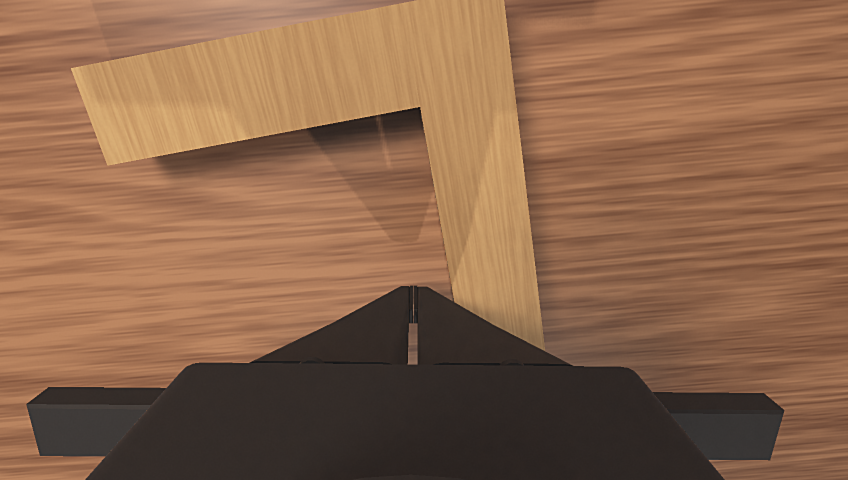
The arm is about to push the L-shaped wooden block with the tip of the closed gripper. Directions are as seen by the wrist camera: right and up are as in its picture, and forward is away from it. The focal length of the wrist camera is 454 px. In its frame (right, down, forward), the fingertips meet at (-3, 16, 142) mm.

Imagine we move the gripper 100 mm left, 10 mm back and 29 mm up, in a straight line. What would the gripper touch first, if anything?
Nothing

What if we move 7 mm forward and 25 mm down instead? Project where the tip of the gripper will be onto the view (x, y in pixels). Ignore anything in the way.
(414, 365)

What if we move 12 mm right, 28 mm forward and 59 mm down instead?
(447, 439)

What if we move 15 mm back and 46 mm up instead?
(412, 133)

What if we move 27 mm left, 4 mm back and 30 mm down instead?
(323, 390)

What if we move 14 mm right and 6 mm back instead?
(460, 293)

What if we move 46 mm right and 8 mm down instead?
(560, 315)
